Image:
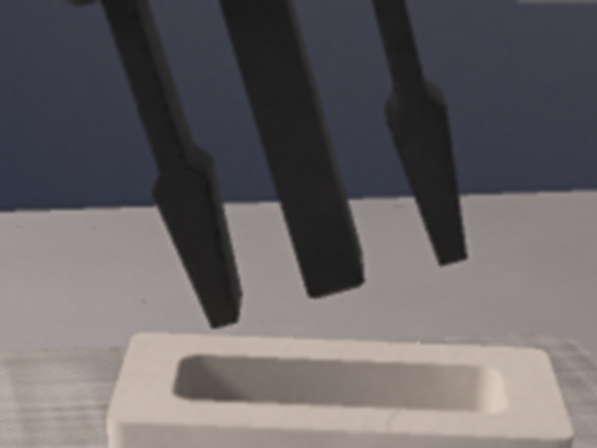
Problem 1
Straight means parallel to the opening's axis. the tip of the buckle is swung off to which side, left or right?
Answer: right
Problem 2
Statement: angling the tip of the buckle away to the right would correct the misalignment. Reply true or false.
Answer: false
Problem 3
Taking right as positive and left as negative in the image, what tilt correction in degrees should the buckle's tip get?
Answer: -18.3°
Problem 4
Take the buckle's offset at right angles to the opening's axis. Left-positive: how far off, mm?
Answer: 0.6 mm
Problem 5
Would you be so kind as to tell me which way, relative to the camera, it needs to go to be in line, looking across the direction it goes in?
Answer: Toward the camera
